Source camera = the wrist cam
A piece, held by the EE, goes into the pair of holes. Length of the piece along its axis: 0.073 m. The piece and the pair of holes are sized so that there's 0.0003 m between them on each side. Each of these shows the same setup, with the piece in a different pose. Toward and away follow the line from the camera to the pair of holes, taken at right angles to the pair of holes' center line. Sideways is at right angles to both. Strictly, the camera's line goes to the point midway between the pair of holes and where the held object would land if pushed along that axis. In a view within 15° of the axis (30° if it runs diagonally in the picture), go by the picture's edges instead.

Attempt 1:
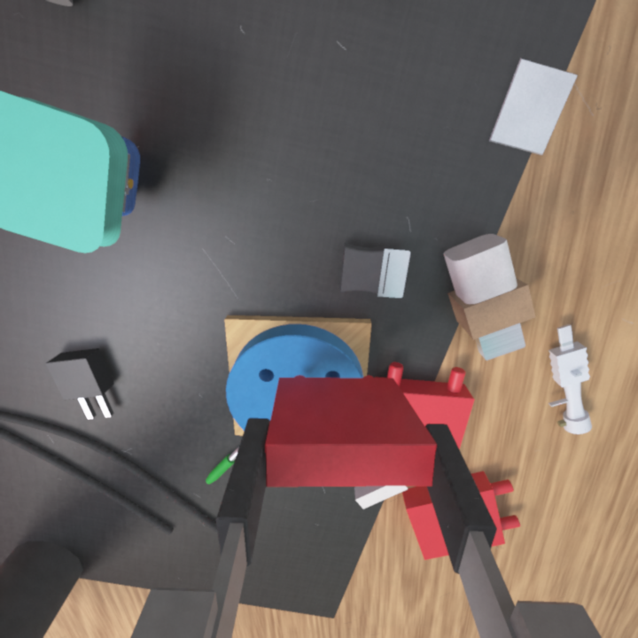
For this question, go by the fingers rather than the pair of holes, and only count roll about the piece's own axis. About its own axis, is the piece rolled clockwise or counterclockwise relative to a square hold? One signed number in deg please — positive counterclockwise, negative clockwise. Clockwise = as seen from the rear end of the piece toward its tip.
0
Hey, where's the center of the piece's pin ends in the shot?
[333, 381]

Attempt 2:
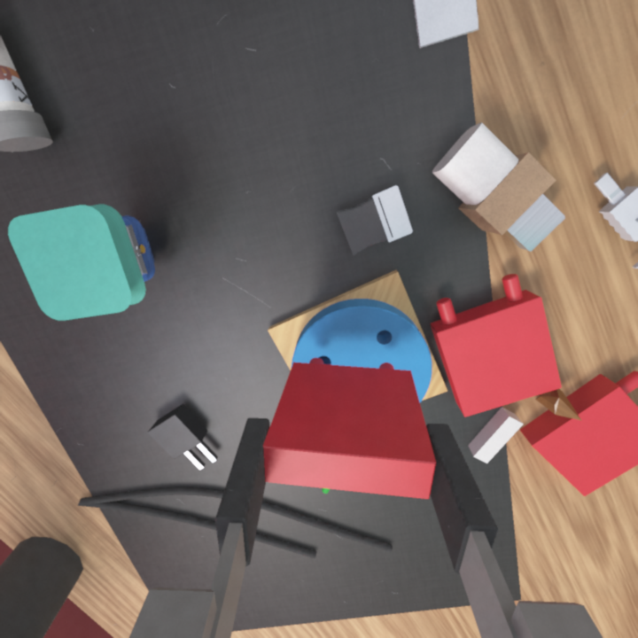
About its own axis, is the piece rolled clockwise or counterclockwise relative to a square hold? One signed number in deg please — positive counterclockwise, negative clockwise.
0
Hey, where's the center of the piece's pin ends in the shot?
[351, 366]

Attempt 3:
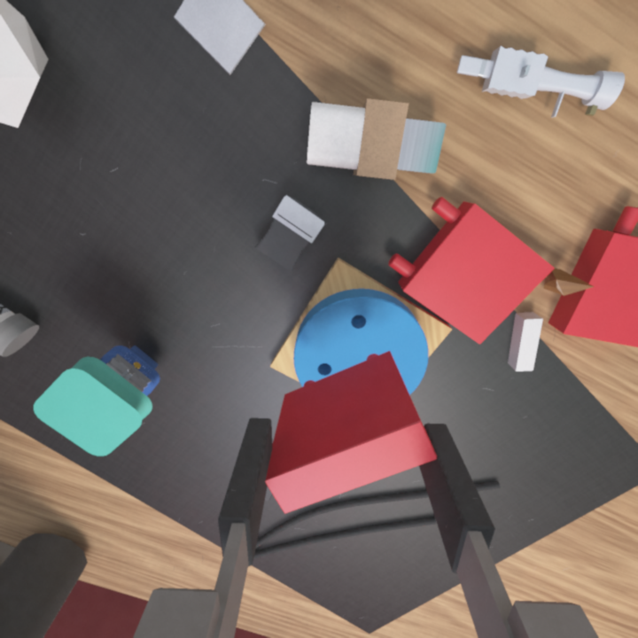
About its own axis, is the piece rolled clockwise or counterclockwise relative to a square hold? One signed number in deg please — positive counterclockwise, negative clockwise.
+27
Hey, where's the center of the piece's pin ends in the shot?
[341, 373]

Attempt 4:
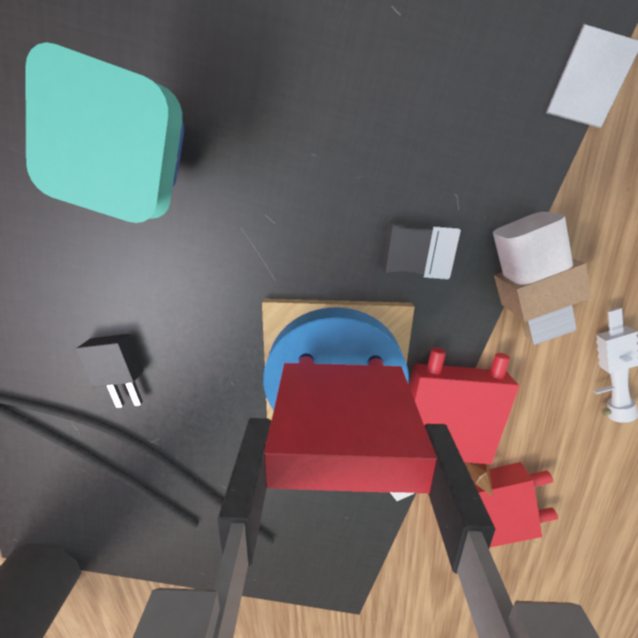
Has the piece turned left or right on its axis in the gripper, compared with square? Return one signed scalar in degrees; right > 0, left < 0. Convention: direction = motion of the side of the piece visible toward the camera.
0
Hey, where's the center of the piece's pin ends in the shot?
[340, 363]

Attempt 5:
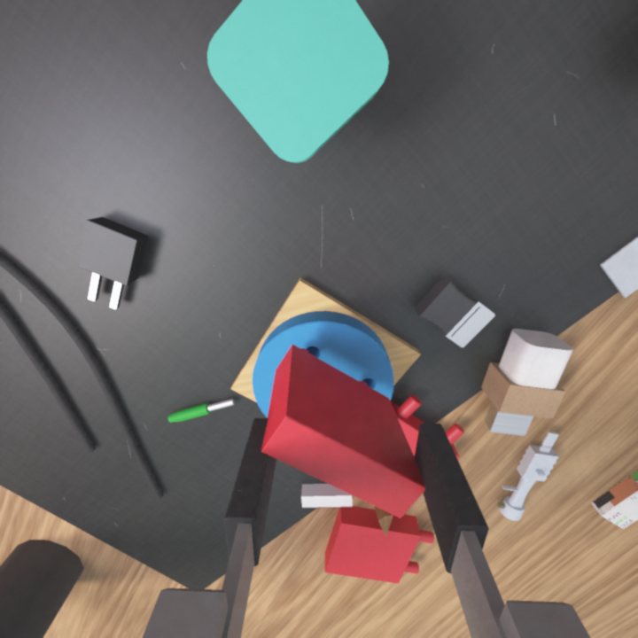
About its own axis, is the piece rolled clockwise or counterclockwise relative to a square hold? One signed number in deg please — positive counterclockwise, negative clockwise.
-31
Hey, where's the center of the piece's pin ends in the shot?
[331, 370]

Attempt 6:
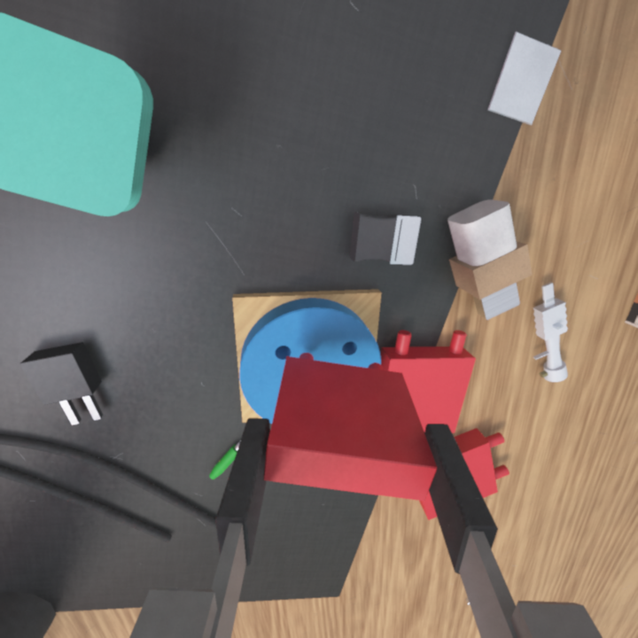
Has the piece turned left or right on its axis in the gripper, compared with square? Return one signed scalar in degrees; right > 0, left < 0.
+8
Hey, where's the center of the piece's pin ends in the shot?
[340, 363]

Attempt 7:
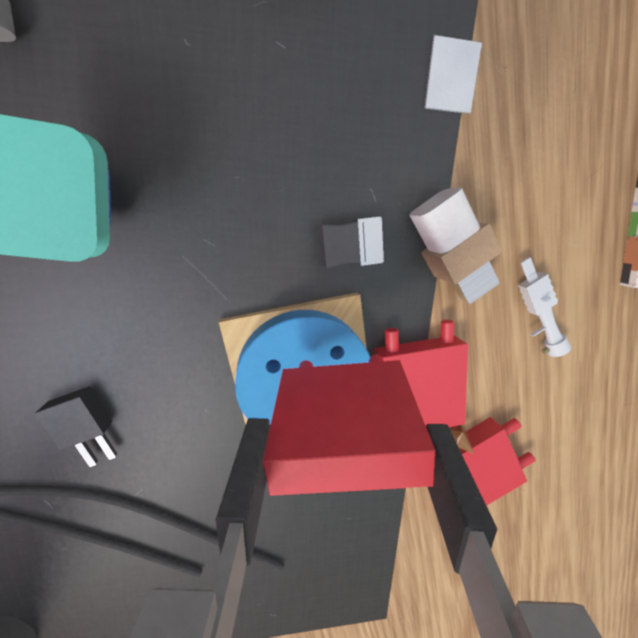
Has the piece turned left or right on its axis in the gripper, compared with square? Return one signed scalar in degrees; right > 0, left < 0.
-7
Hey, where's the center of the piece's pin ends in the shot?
[340, 363]

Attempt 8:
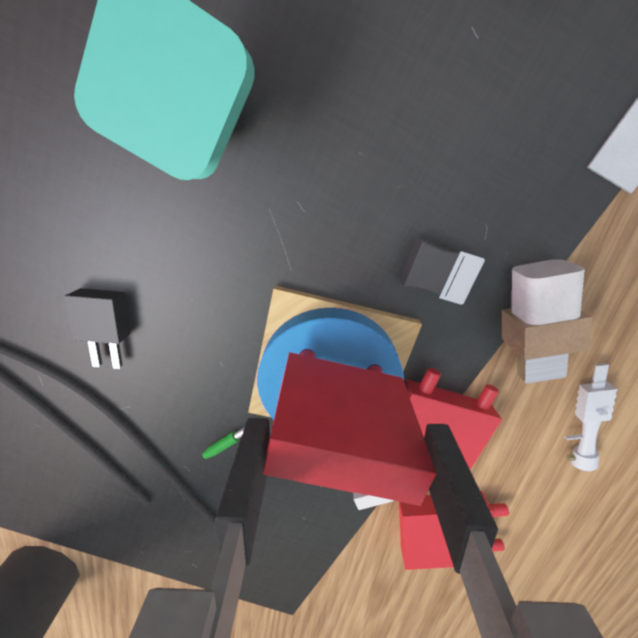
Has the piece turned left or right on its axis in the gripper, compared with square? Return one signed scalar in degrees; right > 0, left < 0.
+13
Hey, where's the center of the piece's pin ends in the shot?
[341, 363]
